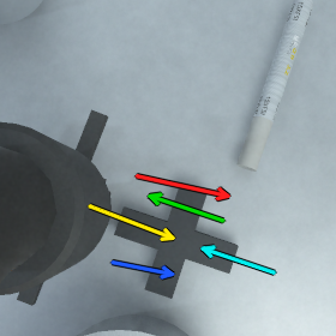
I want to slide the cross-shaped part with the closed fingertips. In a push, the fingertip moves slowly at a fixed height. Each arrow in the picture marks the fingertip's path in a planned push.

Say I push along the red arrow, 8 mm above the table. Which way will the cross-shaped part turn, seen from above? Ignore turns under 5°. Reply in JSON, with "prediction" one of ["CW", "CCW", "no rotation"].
{"prediction": "CW"}
